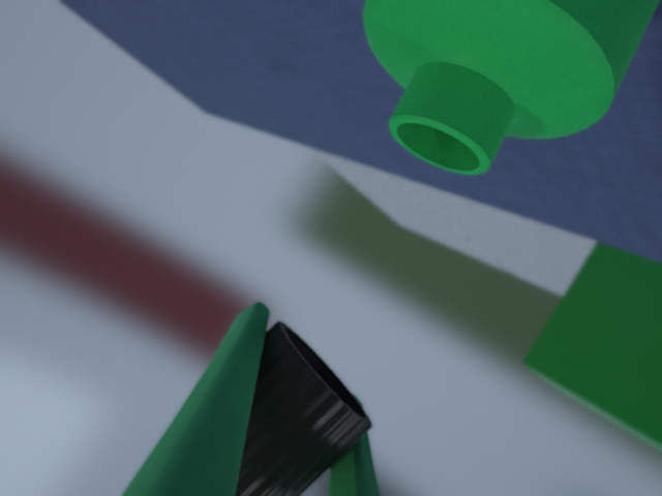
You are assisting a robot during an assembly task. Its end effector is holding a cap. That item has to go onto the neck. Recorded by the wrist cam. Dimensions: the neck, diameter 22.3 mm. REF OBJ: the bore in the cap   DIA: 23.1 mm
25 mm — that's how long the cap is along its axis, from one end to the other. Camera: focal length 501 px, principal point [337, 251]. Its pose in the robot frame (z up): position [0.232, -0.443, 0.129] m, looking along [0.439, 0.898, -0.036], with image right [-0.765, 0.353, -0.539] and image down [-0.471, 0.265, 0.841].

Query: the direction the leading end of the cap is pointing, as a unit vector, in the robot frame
[-0.21, 0.14, -0.97]
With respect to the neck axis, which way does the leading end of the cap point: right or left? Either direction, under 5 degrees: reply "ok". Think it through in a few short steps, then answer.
Leading end at [325, 371]
20 mm back along its center line: [248, 443]
If it were straight, that would be at [277, 466]
The difference has a component of 36.2 px left
At about 5.21 px/mm, that's 36.2 / 5.21 = 6.9 mm
Its tail end leans asin(6.9 / 20) = 20° that way, so its leading end points right
Final answer: Right
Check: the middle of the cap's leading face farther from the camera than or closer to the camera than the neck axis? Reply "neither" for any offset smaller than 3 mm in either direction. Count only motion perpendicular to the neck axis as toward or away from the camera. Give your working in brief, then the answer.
Leading end at [325, 371], neck at [437, 148]
Gap along the axis ≈ 50.2 mm
Pushed straight on, it lands at [437, 148]
Its miss has a component of 0.1 px farther from the camera
Scale that way ≈ 1.75 px/mm
Offset = 0.1 / 1.75 = 0.1 mm
Final answer: neither
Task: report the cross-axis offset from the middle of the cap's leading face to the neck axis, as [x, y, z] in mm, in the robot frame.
[0.0, 0.0, 0.0]
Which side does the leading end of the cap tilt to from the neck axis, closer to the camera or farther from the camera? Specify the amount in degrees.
Farther, 1 degree
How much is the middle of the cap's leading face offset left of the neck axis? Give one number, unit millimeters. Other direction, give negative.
0.0
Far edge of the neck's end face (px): [429, 163]
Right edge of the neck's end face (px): [485, 170]
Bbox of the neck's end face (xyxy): [390, 118, 487, 174]
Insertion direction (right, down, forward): [0.45, -0.89, 0.08]
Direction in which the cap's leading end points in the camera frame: [0.73, -0.68, 0.07]
